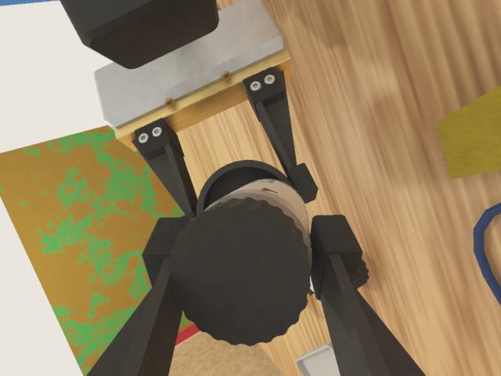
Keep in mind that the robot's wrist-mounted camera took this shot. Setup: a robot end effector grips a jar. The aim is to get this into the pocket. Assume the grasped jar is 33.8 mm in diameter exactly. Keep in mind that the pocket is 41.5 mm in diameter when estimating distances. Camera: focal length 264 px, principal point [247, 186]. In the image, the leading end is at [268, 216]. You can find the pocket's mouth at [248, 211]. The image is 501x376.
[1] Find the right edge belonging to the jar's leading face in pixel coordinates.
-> [302, 218]

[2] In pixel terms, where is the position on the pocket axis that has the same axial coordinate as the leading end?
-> [247, 214]

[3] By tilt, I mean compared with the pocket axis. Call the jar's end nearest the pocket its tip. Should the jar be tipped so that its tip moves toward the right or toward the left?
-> Its tip should move toward the left.

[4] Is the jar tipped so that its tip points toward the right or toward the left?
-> Its tip points toward the right.

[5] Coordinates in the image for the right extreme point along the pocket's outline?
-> [293, 212]

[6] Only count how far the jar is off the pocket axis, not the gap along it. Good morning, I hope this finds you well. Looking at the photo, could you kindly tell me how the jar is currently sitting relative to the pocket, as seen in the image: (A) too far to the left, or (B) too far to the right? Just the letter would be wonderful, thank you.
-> B

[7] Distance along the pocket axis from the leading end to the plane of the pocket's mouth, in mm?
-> Unclear from nearly end-on: about 0 to 7 mm. A look from the side would help.

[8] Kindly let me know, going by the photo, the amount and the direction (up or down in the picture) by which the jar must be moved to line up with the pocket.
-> Up, 1.1 mm

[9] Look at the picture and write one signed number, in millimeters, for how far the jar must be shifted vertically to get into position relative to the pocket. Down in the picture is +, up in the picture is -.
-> -1.1 mm

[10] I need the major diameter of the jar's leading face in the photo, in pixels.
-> 68 px

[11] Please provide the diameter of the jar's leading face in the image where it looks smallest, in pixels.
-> 65 px

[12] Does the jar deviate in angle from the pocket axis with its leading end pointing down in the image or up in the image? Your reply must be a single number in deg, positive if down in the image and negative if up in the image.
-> -1
